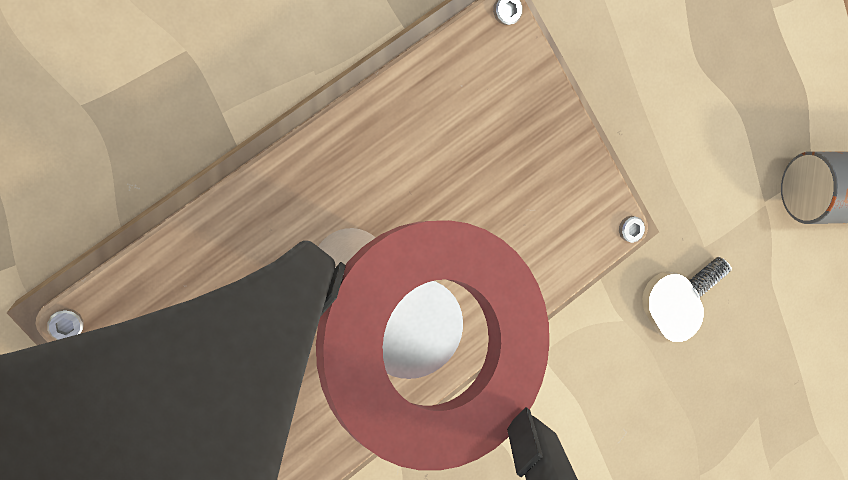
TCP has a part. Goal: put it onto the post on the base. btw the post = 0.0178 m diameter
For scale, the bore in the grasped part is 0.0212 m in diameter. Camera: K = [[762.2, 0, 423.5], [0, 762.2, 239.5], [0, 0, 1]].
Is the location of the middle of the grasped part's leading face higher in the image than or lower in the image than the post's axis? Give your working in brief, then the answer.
Leading end at (432, 341), post at (414, 329)
Gap along the axis ≈ 4.2 mm
Pushed straight on, it lands at (424, 334)
Its miss has a component of 6.3 px toward the bottom of the picture
Scale that way ≈ 5.62 px/mm
Offset = 6.3 / 5.62 = 1.1 mm
=> lower
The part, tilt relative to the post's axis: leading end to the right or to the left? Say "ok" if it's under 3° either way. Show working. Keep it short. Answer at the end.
Leading end at (432, 341)
10 mm back along its center line: (459, 349)
If it were straight, that would be at (452, 361)
The difference has a component of 7.3 px to the right
At about 6.14 px/mm, that's 7.3 / 6.14 = 1.2 mm
Its rear end leans asin(1.2 / 10) = 7° that way, so its leading end points to the left
=> left
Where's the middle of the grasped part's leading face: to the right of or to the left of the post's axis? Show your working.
Leading end at (432, 341), post at (414, 329)
Gap along the axis ≈ 4.2 mm
Pushed straight on, it lands at (424, 334)
Its miss has a component of 10.9 px to the right
Scale that way ≈ 5.62 px/mm
Offset = 10.9 / 5.62 = 1.9 mm
=> right
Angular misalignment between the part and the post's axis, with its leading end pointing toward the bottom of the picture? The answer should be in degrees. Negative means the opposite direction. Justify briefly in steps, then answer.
Leading end at (432, 341)
10 mm back along its center line: (459, 349)
If it were straight, that would be at (452, 361)
The difference has a component of 10.3 px toward the top of the picture
At about 6.2 px/mm, that's 10.3 / 6.2 = 1.7 mm
Its rear end leans asin(1.7 / 10) = 10° that way, so its leading end points toward the bottom of the picture
=> +10
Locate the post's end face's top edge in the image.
(413, 278)
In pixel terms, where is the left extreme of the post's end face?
(363, 333)
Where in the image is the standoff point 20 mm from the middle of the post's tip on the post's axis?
(454, 368)
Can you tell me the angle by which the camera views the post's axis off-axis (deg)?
24°
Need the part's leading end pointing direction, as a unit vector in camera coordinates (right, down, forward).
[-0.41, 0.00, 0.91]
